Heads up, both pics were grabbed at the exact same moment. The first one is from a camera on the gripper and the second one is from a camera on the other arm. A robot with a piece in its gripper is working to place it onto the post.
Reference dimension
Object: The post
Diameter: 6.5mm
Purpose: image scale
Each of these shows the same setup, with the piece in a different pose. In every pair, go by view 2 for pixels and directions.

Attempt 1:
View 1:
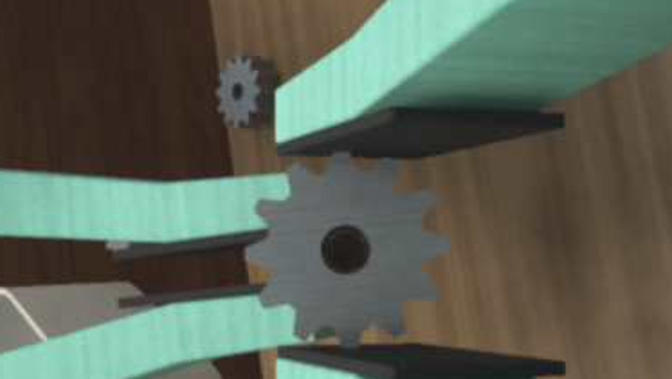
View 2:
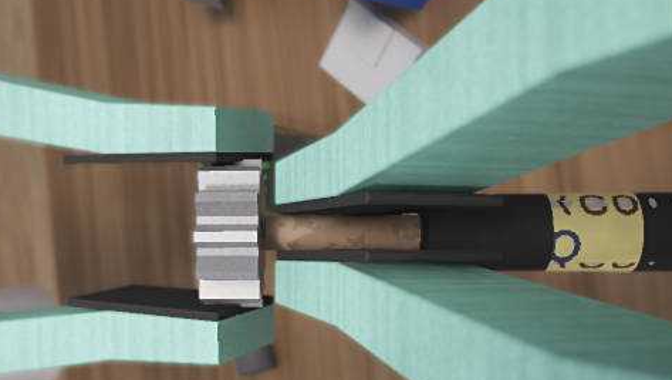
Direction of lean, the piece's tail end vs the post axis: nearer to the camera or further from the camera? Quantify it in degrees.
0°
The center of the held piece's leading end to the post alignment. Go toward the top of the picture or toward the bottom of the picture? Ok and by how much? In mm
0.0 mm
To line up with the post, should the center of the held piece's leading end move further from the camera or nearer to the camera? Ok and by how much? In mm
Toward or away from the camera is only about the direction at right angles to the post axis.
0.0 mm
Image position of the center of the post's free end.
(264, 233)
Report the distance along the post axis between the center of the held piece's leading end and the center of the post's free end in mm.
0.4 mm

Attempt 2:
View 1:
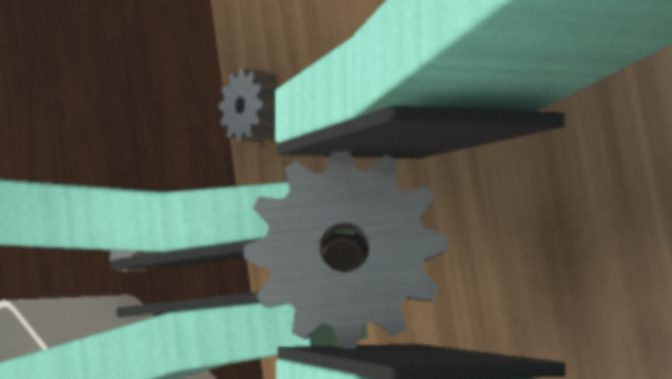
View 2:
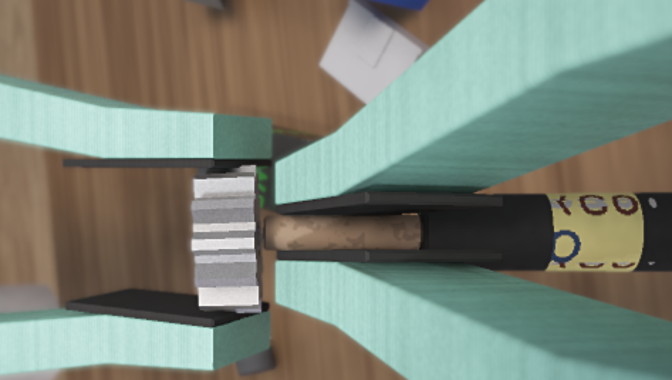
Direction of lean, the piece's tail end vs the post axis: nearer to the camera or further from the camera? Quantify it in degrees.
Nearer, 1°
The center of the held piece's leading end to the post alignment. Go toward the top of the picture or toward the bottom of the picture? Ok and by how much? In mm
Up, 1.1 mm
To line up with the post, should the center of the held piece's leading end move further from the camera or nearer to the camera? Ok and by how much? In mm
Nearer, 0.7 mm
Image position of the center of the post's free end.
(264, 233)
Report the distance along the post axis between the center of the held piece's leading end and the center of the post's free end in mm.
1.0 mm

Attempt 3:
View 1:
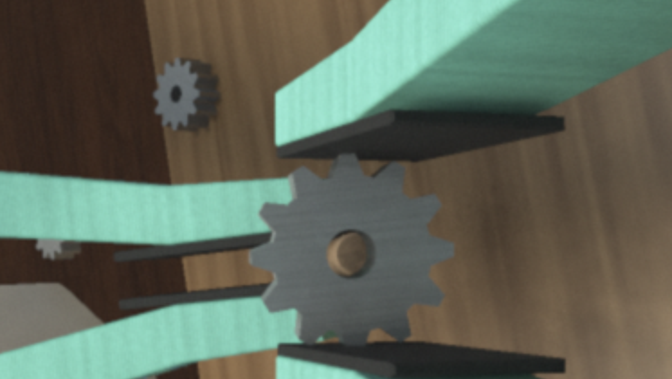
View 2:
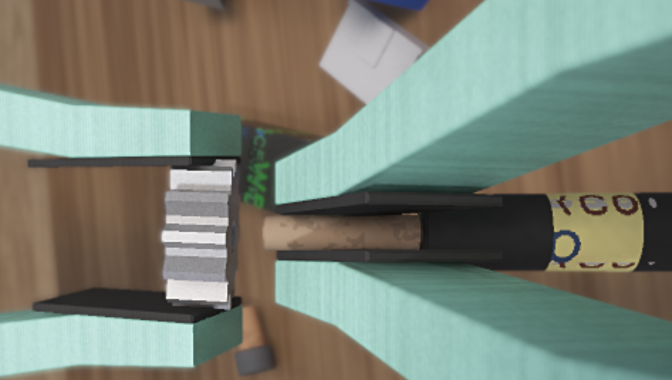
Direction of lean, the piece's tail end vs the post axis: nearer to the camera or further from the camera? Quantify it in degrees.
0°
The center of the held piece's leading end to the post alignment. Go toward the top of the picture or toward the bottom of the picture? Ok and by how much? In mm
Up, 0.3 mm
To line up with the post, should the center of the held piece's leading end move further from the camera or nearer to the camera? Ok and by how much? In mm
Further, 2.3 mm
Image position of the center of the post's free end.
(264, 233)
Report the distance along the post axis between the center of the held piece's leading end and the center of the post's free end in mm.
5.5 mm
